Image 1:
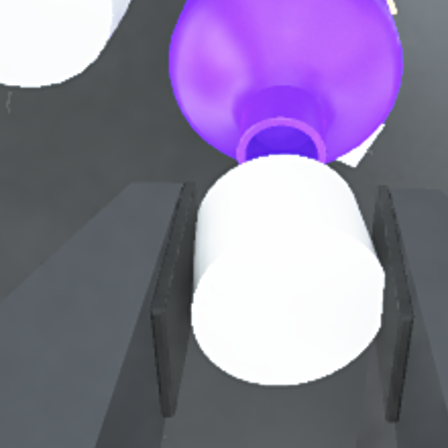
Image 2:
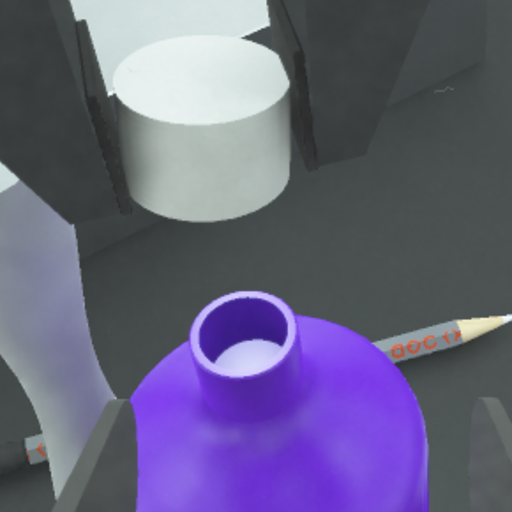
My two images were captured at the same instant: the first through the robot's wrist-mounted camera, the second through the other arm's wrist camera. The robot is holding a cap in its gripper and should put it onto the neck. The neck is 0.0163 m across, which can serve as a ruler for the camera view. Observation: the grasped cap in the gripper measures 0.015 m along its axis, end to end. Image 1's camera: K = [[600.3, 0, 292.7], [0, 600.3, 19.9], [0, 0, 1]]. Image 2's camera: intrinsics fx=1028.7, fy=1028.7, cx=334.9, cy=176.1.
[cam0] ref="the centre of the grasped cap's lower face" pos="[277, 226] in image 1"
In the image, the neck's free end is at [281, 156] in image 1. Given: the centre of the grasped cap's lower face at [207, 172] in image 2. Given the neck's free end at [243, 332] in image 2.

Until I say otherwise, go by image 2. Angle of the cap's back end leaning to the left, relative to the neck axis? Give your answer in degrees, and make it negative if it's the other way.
-8
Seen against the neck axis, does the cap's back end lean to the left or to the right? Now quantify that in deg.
Right, 8°
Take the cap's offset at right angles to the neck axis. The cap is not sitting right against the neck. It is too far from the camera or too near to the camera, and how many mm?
Too far from the camera, by 7.8 mm.
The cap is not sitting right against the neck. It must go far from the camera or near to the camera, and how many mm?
Near to the camera, by 7.8 mm.
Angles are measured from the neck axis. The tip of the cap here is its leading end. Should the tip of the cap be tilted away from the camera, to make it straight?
Yes
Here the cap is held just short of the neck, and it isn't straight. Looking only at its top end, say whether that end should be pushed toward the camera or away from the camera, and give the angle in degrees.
Toward the camera, 7°
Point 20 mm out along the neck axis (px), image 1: [277, 238]
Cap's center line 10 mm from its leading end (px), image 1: [286, 277]
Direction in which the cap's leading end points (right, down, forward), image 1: [-0.13, -0.30, 0.94]
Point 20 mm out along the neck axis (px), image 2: [223, 242]
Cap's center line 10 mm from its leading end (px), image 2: [204, 109]
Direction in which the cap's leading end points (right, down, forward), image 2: [-0.03, 0.81, 0.58]
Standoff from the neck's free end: 25.9 mm
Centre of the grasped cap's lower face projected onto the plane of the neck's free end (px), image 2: [234, 292]
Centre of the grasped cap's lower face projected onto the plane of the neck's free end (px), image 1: [282, 119]
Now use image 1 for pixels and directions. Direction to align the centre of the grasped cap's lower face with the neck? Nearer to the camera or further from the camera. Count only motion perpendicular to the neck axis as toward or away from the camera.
Further
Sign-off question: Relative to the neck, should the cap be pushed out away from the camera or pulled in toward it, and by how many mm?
Out away from the camera, 7.8 mm
